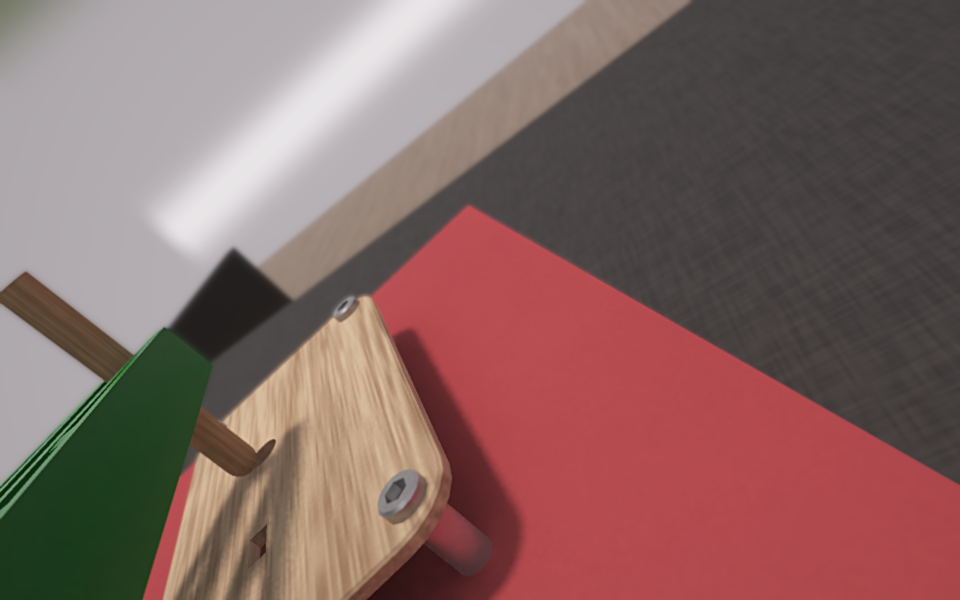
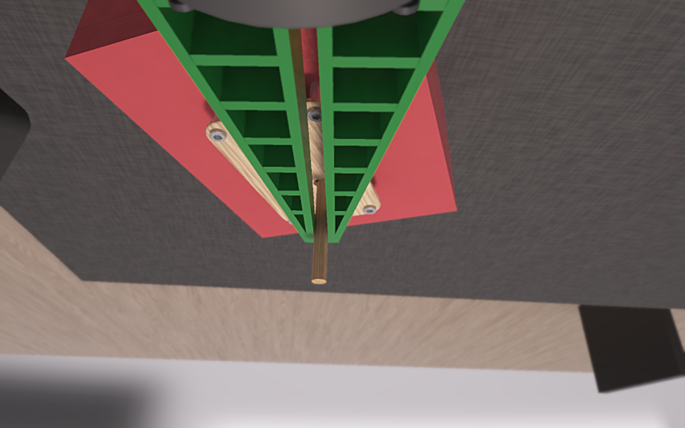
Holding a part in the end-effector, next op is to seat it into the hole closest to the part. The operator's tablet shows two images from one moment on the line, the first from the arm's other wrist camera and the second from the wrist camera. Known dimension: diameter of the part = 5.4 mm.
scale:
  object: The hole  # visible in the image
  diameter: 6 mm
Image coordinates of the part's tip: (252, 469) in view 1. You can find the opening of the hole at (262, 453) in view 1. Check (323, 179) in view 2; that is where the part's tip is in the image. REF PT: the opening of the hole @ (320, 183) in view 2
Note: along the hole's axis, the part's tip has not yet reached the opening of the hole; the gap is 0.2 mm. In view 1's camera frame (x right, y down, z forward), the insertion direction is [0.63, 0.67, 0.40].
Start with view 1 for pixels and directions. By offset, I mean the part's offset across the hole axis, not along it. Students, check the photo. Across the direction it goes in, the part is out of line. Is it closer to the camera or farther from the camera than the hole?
Closer
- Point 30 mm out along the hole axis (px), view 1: (112, 339)
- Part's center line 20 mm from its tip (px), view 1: (153, 394)
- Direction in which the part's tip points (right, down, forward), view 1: [0.62, 0.68, 0.39]
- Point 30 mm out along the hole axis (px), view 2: (318, 248)
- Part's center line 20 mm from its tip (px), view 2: (321, 222)
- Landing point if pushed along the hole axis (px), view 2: (323, 179)
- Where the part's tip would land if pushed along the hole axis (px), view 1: (252, 469)
